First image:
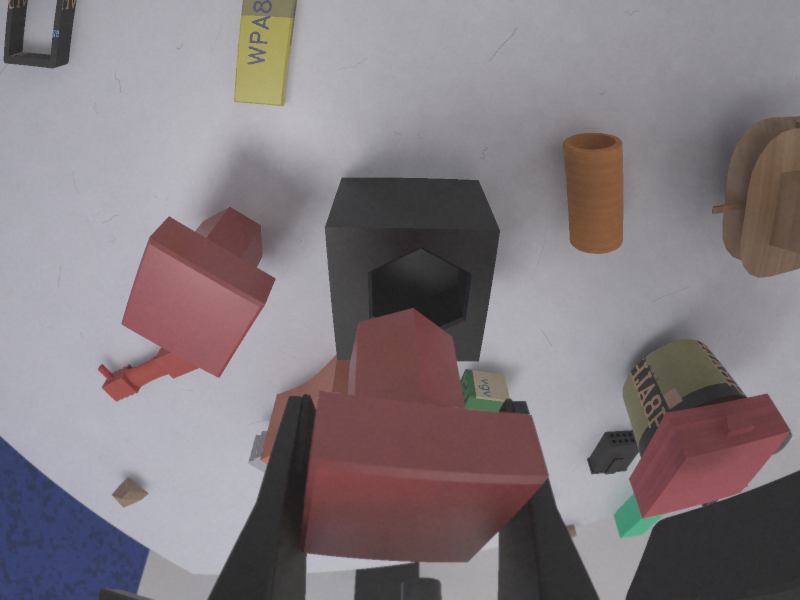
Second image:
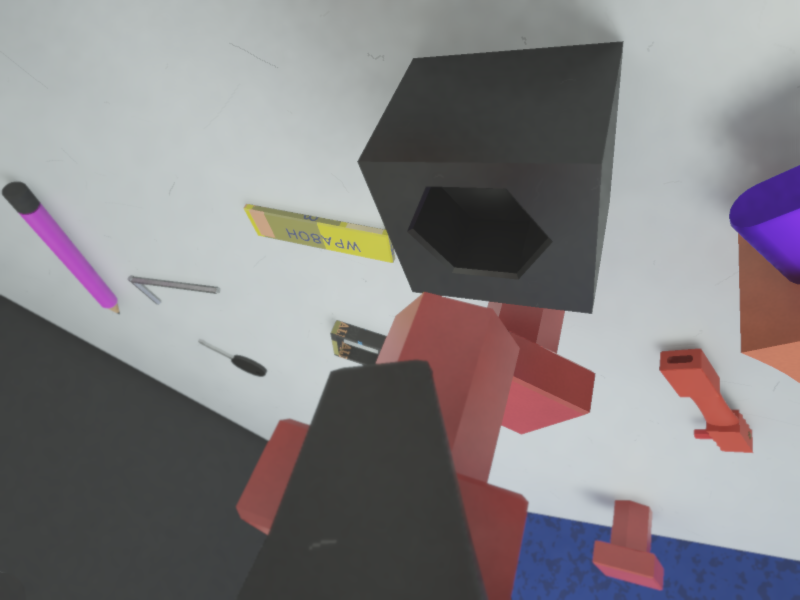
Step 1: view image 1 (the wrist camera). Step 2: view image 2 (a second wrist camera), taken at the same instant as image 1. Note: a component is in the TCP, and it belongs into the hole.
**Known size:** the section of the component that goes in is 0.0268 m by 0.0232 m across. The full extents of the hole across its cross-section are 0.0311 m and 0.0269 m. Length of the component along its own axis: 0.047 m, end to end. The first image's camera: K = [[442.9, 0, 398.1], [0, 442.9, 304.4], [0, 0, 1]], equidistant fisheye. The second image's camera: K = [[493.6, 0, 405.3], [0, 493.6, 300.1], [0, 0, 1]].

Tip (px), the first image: (400, 349)
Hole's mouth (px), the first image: (418, 297)
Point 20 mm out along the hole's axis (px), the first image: (421, 344)
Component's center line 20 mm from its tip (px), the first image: (403, 412)
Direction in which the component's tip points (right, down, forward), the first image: [-0.03, -0.60, 0.80]
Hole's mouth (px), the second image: (475, 236)
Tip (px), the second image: (455, 331)
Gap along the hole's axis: 21.7 mm
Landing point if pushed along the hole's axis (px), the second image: (480, 252)
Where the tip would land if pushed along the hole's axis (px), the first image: (400, 298)

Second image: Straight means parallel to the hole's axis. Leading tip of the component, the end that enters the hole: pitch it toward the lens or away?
Toward the lens

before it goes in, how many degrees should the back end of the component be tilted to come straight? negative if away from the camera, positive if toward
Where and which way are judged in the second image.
-2°

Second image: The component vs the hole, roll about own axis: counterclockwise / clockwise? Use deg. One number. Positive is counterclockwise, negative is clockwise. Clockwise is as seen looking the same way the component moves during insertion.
-12

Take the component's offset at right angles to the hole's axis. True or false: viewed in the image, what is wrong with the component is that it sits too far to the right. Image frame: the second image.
True

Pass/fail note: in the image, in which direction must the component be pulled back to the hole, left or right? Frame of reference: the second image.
Left

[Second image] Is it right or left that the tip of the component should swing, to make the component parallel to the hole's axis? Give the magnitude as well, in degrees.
Left, 1 degree

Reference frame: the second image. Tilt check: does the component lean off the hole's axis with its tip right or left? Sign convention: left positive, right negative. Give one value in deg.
-1

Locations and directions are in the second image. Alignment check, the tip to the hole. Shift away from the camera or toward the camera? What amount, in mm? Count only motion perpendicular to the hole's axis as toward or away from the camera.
Toward, 4.8 mm

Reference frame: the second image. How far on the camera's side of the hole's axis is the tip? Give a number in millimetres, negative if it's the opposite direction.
-4.8
